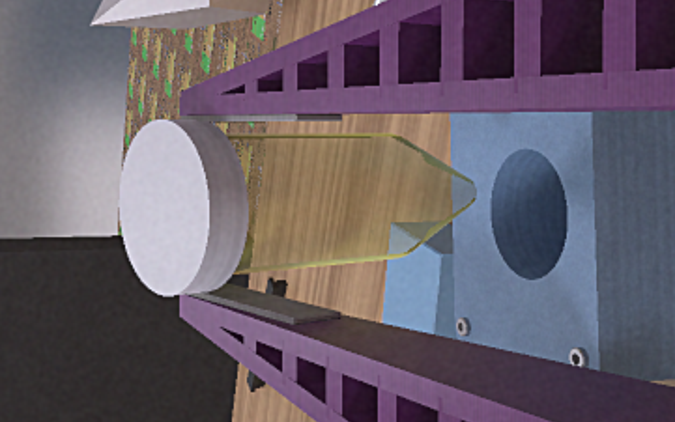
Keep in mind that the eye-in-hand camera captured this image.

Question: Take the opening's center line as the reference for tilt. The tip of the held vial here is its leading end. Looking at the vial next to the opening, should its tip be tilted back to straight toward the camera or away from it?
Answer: Its tip should be tilted back toward the camera.

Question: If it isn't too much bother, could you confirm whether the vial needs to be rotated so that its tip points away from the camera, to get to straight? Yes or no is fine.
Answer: No

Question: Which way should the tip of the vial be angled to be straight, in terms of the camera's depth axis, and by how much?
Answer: Toward the camera, 18°

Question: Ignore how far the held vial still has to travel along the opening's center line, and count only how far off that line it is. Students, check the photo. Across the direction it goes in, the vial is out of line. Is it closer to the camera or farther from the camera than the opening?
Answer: Closer

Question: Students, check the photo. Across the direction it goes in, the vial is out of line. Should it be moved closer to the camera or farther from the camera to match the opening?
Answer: Farther

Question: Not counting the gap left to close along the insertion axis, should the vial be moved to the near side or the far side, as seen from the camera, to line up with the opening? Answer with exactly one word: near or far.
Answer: far

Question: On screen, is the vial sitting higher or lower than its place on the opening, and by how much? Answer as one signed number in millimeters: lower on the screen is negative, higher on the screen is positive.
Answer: +5.3 mm

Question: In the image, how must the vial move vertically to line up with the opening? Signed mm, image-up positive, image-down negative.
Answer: -5.3 mm

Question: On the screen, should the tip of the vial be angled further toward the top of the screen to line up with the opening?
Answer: No

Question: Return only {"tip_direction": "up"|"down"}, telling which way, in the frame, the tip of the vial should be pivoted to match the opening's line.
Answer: {"tip_direction": "down"}

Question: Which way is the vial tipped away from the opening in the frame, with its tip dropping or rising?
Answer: rising
